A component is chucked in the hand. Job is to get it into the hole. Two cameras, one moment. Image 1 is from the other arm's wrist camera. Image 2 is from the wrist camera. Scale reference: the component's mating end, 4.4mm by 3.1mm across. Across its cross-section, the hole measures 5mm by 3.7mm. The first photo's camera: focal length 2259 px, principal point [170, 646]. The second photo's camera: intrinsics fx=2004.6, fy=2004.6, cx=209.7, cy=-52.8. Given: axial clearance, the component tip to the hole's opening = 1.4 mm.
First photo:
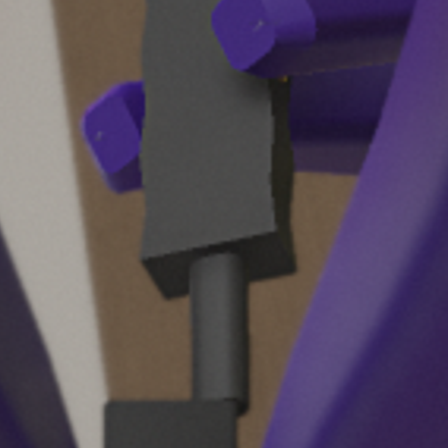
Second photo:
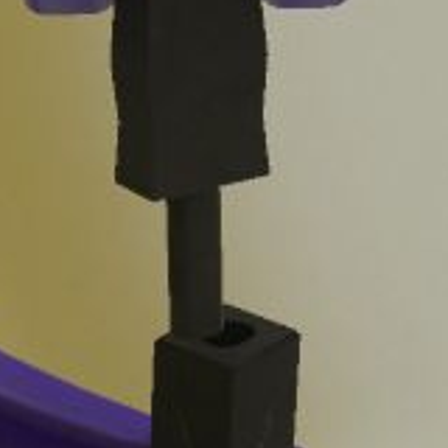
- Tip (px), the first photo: [221, 410]
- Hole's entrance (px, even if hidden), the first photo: [170, 429]
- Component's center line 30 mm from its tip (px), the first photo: [216, 82]
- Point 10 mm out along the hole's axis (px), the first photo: [170, 320]
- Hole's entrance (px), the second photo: [228, 333]
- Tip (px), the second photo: [196, 331]
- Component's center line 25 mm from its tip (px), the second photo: [188, 22]
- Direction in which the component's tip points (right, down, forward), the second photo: [0.02, 0.98, 0.21]
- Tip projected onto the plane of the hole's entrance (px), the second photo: [196, 347]
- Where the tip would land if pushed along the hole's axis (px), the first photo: [221, 426]

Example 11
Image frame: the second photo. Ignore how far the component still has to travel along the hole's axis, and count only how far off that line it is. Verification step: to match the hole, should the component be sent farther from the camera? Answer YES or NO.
YES

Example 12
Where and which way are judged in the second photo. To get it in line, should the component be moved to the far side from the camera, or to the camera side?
To the far side from the camera, 2.7 mm.

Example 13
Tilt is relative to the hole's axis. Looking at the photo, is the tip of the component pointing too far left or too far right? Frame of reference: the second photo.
It's pointing too far right.

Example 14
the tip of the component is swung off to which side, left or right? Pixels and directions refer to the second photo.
right

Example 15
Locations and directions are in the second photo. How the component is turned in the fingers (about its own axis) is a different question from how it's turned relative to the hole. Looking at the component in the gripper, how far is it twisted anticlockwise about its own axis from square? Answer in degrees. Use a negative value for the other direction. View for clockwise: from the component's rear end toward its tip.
31.6

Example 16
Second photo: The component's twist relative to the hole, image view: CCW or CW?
CW

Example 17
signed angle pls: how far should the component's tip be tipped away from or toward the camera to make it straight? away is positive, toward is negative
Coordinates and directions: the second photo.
+3.0°

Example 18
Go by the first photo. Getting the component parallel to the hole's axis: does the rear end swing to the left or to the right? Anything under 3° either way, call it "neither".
neither
